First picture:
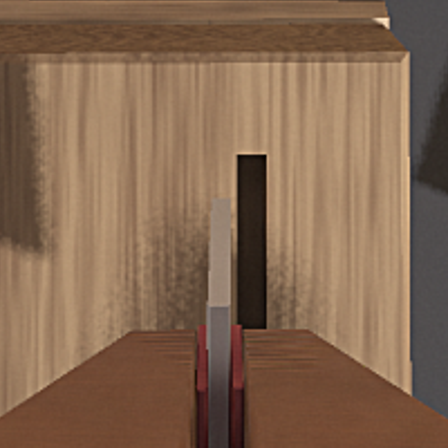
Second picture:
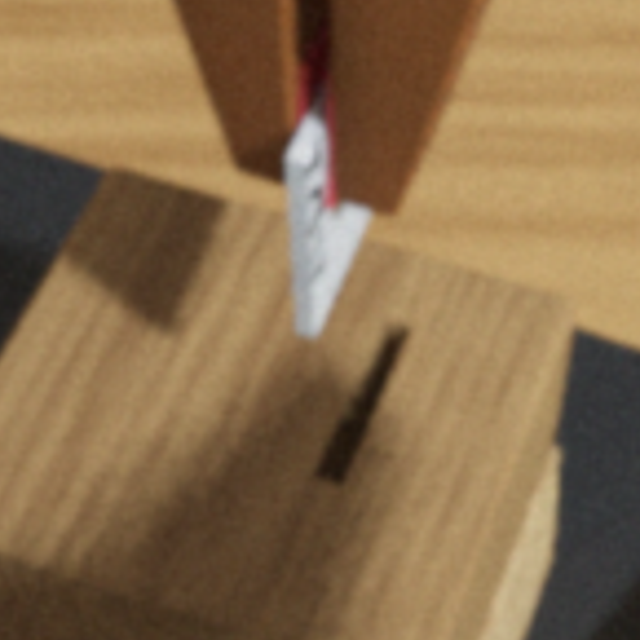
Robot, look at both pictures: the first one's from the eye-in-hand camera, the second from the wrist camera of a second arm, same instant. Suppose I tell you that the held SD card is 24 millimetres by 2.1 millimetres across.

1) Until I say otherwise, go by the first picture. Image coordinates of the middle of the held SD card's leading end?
(221, 303)
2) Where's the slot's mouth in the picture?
(251, 258)
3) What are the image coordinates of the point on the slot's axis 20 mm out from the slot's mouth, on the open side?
(254, 300)
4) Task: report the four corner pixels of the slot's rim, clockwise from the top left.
(235, 154), (266, 154), (266, 361), (236, 361)
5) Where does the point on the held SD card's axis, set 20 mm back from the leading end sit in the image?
(220, 378)
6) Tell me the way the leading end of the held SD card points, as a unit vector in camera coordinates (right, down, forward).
[-0.01, -0.06, 1.00]
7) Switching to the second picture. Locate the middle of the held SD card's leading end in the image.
(343, 252)
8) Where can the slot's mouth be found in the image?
(364, 399)
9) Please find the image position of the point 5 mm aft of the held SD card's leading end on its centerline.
(342, 227)
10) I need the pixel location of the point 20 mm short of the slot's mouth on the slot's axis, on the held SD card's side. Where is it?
(370, 296)
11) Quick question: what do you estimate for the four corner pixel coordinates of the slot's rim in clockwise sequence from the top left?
(384, 318), (412, 327), (342, 486), (312, 476)
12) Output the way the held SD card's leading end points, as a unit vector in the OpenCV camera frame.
[-0.03, 0.56, 0.83]
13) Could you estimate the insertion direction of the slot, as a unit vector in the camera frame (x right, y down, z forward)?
[-0.07, 0.63, 0.77]
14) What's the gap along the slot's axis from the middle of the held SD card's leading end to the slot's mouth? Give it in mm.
25 mm
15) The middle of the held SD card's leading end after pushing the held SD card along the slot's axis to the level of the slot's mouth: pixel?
(337, 384)
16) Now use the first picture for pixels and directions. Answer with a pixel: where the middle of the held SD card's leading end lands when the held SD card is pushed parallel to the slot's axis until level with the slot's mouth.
(221, 249)
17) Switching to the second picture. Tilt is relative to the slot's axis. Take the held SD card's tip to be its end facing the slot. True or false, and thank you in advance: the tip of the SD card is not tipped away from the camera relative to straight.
False
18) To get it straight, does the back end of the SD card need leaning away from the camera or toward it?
Away from the camera
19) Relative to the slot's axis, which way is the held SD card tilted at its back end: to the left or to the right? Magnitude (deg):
left, 2 deg
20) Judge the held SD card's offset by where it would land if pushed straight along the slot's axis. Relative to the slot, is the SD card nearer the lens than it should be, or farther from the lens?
Farther
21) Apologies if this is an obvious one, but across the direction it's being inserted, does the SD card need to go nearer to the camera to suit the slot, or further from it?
nearer
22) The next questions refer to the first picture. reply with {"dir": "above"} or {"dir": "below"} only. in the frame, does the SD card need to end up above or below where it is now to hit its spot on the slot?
{"dir": "below"}
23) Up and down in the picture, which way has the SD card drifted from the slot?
Up
